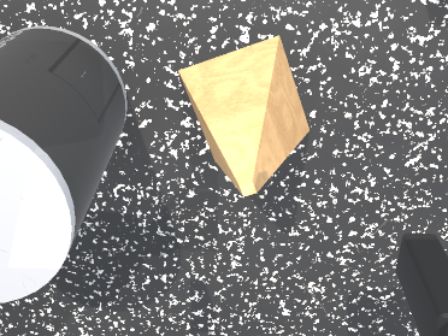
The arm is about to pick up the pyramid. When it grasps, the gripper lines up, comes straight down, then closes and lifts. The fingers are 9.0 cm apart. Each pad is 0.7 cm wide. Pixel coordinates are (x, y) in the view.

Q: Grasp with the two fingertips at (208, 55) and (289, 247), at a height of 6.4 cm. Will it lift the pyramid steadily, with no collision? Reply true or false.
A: true
